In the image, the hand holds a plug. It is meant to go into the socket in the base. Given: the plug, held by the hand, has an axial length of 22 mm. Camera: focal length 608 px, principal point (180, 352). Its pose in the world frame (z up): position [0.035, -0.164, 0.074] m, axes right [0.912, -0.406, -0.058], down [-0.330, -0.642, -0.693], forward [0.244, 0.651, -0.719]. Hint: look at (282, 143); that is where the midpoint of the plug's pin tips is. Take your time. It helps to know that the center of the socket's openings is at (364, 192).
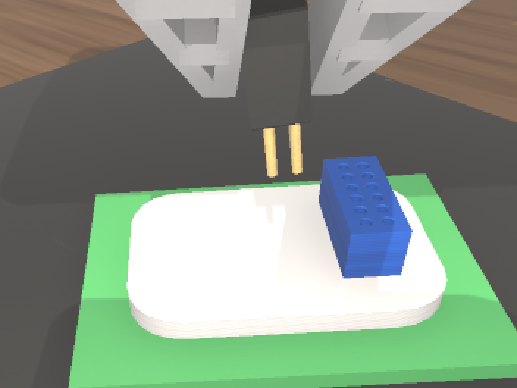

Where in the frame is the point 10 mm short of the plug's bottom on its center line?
(277, 77)

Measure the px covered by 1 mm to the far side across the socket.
3.2

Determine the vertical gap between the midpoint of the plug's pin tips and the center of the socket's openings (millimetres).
11.7

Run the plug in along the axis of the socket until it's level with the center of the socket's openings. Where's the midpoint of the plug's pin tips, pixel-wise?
(278, 209)

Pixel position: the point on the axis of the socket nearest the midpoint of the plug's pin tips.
(376, 126)

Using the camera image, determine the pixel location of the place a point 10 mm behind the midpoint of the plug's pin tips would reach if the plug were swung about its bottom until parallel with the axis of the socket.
(287, 76)

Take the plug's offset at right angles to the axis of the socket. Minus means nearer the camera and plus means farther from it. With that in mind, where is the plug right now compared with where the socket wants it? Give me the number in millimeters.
-7.2 mm

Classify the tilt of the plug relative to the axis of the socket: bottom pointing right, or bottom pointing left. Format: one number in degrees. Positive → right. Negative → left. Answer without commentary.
7

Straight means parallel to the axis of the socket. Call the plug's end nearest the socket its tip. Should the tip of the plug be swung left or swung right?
It should be swung left.

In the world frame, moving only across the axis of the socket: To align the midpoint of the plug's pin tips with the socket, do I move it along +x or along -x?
+x

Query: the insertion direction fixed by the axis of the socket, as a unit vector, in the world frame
[0.00, 0.00, -1.00]

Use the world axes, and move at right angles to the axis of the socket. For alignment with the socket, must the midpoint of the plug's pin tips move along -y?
Yes

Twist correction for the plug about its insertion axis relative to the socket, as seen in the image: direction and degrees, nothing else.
counterclockwise 6°

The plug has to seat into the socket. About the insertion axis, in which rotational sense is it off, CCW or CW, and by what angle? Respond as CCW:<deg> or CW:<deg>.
CW:6

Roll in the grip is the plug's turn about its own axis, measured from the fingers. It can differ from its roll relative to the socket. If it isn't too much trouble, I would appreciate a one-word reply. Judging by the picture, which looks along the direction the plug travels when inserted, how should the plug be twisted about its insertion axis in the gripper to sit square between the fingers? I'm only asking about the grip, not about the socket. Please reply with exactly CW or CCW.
CCW

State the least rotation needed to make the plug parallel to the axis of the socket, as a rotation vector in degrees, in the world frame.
[4, 6, 0]

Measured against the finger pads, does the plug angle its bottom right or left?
Right
